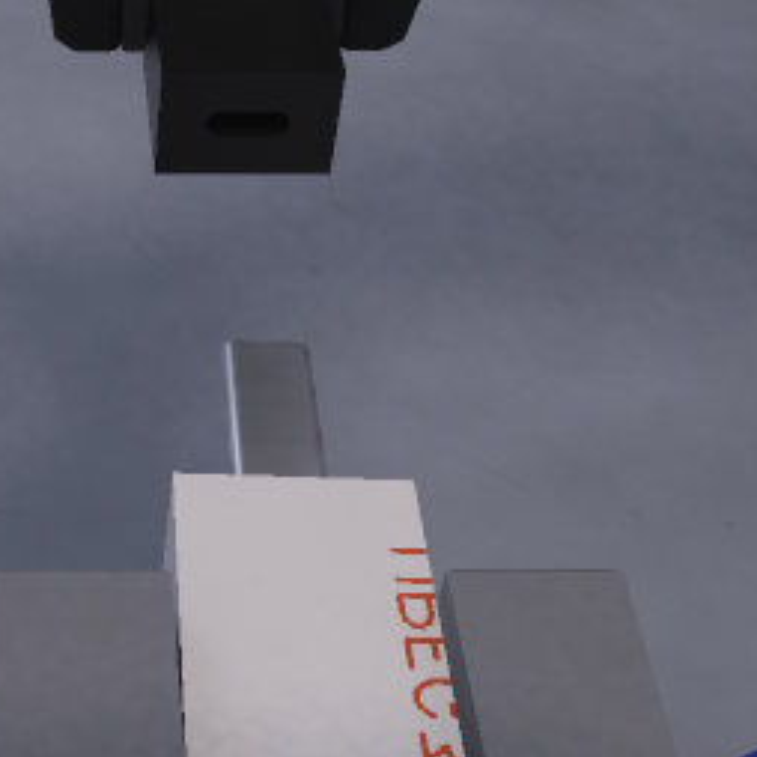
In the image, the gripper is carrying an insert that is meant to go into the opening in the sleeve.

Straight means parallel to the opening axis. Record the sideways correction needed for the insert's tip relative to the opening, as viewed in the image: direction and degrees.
Left, 2°
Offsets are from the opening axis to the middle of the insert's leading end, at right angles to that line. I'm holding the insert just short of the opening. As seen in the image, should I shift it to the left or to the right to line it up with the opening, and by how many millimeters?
To the right, 1.2 mm
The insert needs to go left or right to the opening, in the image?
Right
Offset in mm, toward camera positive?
3.1 mm
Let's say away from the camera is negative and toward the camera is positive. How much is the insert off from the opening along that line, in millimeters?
+3.1 mm
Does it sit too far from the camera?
No.
